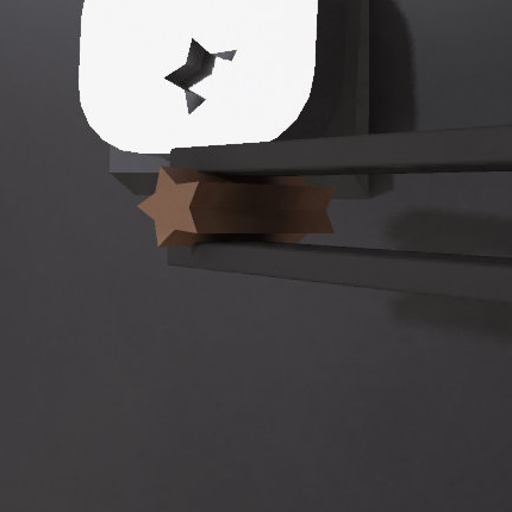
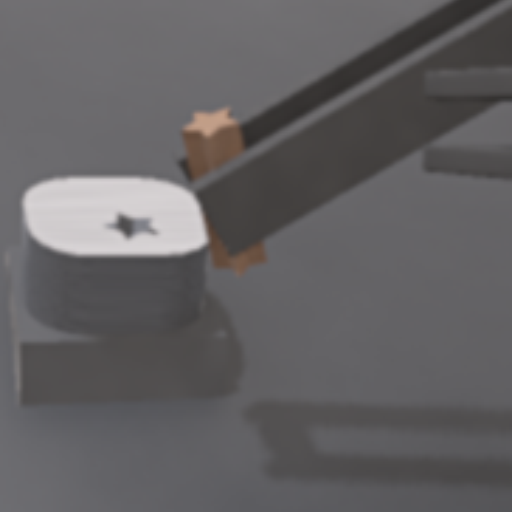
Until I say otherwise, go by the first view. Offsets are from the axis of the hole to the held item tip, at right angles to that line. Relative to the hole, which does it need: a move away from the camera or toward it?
away

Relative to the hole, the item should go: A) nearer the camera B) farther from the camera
B

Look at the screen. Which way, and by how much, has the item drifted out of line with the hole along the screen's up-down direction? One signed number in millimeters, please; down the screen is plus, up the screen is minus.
+13.5 mm

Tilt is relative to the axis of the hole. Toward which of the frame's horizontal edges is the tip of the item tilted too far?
Toward the top edge

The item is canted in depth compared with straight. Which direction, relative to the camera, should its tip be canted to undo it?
Away from the camera

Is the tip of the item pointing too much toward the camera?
Yes
